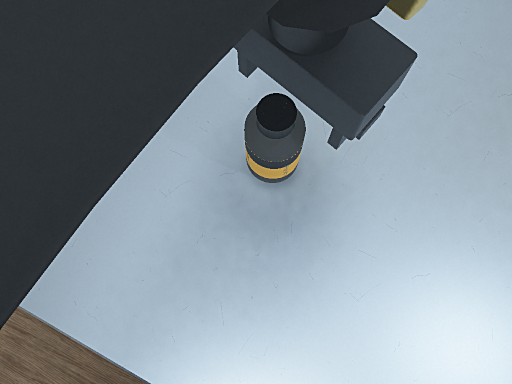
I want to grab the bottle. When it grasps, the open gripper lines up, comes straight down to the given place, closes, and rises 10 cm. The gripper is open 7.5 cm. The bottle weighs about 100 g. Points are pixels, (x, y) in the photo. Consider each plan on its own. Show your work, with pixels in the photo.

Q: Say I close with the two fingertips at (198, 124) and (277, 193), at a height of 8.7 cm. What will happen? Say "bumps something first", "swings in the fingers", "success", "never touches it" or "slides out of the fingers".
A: Way in: clear.
Between the pads: nothing. They close 1.5 cm to the side of it.
Answer: never touches it

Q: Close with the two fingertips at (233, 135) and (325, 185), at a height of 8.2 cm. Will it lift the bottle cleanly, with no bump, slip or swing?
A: Way in: clear.
The fingers overlap it by 2.3 cm from their tips.
They only catch its edge, so the first finger pushes it aside.
Answer: No.

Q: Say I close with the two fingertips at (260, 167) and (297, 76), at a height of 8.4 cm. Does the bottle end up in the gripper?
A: Way in: clear.
The fingers overlap it by 2.1 cm from their tips.
Width at the pads: 3.0 cm
Once gripped, the pads press on it about 30° from head-on.
Weight: about 100 g
Center of mass: (273, 140), 0.2 cm horizontally from the middle of where it's gripped
The pads can hold that.
Answer: Yes

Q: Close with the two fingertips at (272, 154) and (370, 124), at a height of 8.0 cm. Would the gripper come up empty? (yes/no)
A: Way in: a finger hits the bottle at (268, 140).
Answer: yes

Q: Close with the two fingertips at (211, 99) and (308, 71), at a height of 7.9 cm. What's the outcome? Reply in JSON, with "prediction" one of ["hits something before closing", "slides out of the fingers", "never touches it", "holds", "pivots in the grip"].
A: Way in: clear.
Between the pads: nothing. They close 0.5 cm to the side of it.
Answer: {"prediction": "never touches it"}

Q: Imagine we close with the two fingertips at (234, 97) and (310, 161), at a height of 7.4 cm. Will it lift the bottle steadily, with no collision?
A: Way in: clear.
The fingers overlap it by 3.1 cm from their tips.
Width at the pads: 4.3 cm
Once gripped, the pads press on it about 30° from head-on.
Weight: about 100 g
Center of mass: (273, 140), 0.2 cm horizontally from the middle of where it's gripped
The pads can hold that.
Answer: Yes.
